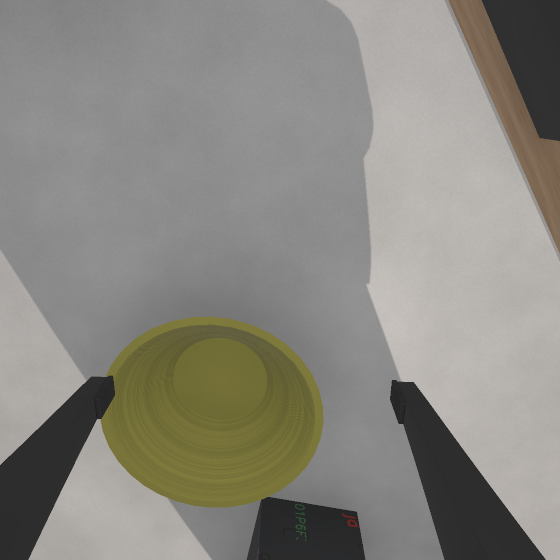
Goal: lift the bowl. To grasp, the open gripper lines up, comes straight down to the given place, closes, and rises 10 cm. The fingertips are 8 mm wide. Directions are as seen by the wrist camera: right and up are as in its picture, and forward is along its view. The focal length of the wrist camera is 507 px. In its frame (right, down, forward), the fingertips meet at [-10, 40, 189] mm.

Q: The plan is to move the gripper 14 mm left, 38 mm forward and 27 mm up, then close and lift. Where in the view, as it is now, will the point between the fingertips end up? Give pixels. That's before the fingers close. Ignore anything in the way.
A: [225, 309]

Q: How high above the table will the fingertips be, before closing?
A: 10 mm

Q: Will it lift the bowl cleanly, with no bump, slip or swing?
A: No
